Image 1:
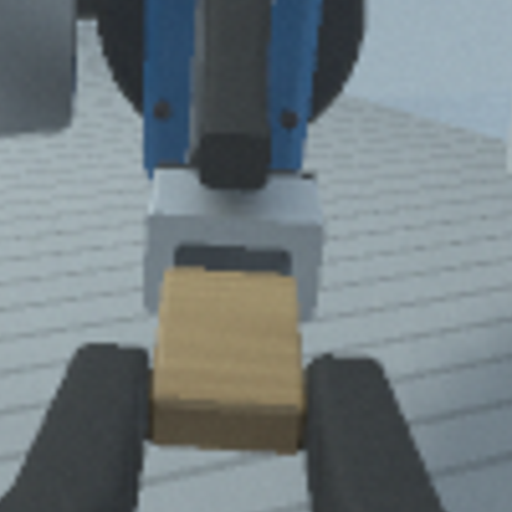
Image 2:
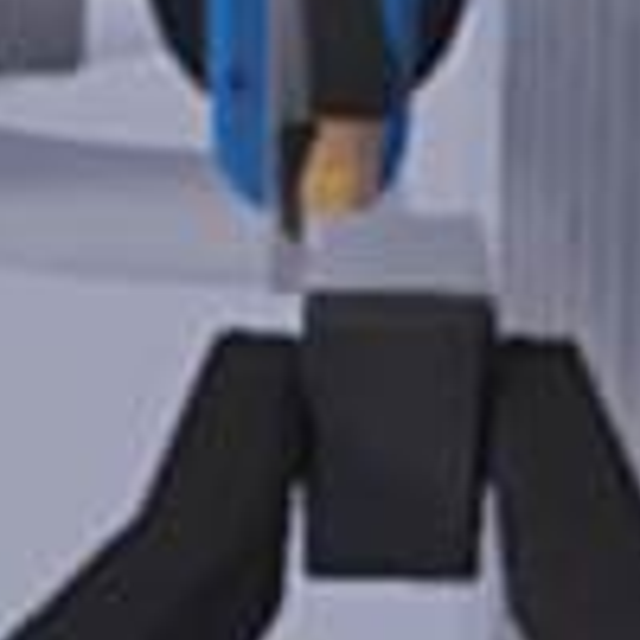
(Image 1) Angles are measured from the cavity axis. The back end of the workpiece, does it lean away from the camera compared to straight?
Yes

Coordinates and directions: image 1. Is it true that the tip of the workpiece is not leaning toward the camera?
No

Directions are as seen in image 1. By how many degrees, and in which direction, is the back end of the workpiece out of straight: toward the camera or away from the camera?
3°, away from the camera

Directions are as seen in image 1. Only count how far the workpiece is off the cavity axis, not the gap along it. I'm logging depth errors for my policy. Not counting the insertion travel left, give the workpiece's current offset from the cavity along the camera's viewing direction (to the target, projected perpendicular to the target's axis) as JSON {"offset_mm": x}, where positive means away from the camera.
{"offset_mm": -7}

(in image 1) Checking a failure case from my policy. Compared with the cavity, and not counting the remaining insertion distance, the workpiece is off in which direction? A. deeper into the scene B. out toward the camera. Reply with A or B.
B

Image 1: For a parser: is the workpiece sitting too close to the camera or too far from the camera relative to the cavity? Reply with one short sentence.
It is too close to the camera.
